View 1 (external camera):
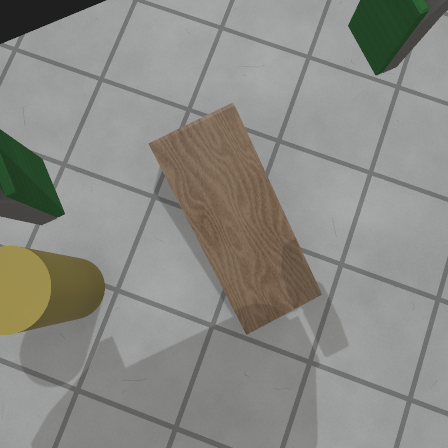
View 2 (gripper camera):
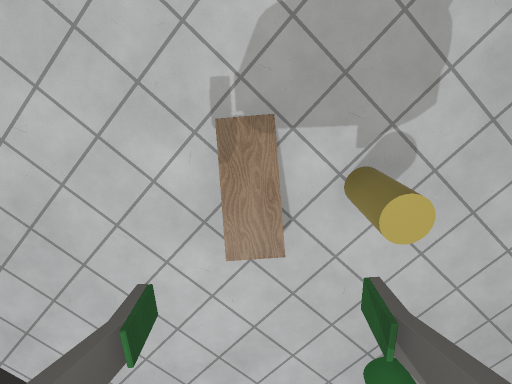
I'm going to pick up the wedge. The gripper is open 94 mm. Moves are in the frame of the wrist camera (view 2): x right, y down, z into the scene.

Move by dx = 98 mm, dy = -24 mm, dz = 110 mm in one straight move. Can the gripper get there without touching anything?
No
